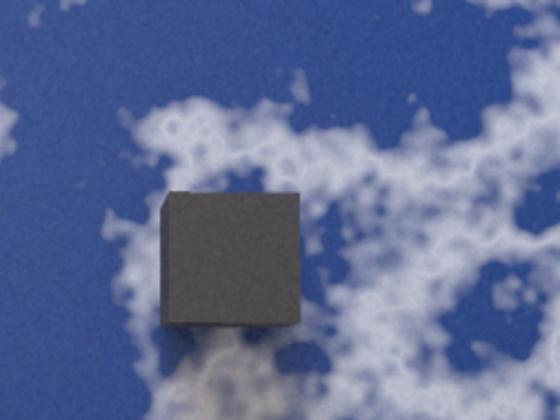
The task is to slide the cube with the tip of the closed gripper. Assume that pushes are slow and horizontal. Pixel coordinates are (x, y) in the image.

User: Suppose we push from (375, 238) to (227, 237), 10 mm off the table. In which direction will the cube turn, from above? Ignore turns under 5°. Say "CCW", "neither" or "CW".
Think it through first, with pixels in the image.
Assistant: In the image, it goes mostly left.
The center of mass is at (226, 262). Projected to the push's height, it's at (223, 265).
The push's line passes above the center of mass.
Pushing left, above the center of mass, turns it counterclockwise.
Answer: CCW
